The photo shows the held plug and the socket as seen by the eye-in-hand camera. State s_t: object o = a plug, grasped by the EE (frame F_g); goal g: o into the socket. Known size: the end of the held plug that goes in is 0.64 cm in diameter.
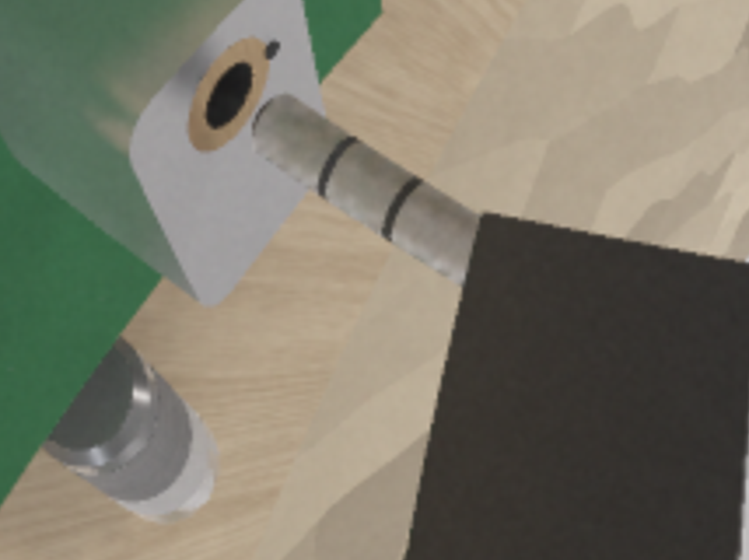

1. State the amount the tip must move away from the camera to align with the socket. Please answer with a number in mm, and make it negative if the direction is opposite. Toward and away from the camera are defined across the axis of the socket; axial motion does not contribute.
-0.3

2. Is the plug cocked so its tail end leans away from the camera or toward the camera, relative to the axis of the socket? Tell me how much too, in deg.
Away, 1 degree
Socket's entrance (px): x=229, y=95
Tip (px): x=266, y=118
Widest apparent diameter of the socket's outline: 75 px
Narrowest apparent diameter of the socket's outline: 35 px
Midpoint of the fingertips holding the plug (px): x=614, y=308
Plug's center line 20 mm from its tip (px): x=433, y=227
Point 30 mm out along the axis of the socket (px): x=480, y=257
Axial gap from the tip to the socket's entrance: 4.6 mm
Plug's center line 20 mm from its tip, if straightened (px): x=432, y=226
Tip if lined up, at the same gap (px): x=264, y=119
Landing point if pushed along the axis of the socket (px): x=231, y=94
